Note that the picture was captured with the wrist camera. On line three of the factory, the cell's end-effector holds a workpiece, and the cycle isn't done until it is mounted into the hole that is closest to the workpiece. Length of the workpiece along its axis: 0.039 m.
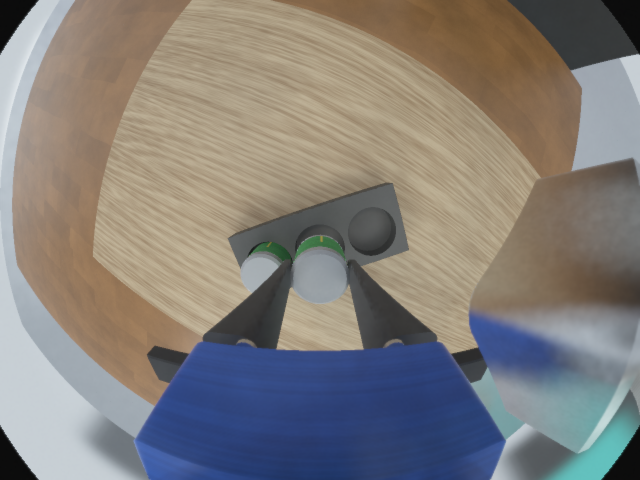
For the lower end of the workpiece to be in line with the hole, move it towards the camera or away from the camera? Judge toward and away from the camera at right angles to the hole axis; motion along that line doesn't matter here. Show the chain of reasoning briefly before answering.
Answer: Leading end at (320, 257), hole at (319, 248)
Gap along the axis ≈ 14.5 mm
Pushed straight in, it lands at (320, 251)
Its miss has a component of 2.2 px away from the camera
Scale that way ≈ 1.24 px/mm
Offset = 2.2 / 1.24 = 1.8 mm
So: Towards

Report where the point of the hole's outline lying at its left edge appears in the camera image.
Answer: (295, 248)

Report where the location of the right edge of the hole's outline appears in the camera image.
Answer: (344, 248)

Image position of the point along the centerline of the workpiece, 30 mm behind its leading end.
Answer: (319, 273)

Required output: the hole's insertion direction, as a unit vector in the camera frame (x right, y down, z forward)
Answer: [0.00, -0.25, 0.97]

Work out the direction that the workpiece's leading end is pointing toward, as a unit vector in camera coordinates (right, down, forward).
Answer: [0.00, -0.25, 0.97]

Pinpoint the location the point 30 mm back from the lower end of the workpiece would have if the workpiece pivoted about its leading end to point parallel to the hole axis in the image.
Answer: (320, 273)
